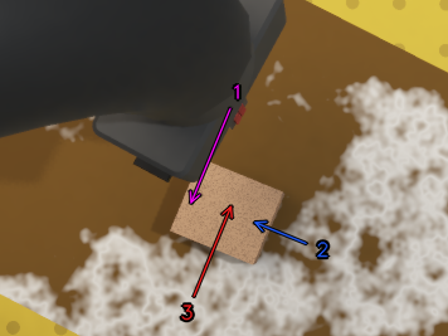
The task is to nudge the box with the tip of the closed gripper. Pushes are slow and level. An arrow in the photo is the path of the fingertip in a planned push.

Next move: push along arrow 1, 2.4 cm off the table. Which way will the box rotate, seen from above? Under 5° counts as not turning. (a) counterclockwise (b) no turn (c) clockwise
a
